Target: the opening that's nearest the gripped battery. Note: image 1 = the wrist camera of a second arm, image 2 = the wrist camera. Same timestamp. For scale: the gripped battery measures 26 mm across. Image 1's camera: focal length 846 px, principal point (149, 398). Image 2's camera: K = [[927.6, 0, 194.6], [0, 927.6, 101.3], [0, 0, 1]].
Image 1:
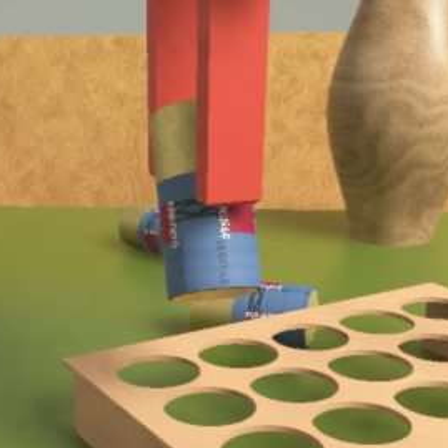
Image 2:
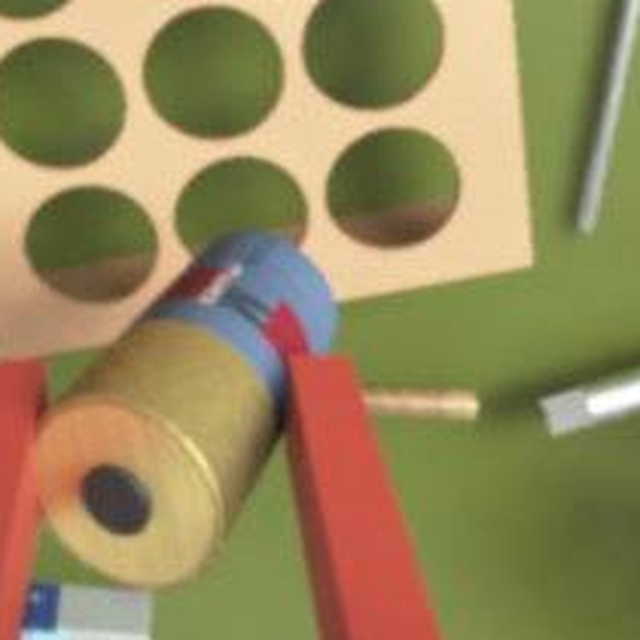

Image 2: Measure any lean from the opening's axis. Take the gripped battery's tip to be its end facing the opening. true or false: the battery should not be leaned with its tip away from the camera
true
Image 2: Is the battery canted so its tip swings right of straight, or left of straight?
Right
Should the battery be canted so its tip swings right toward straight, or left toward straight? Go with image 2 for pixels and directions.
Left
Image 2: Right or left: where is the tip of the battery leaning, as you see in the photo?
right
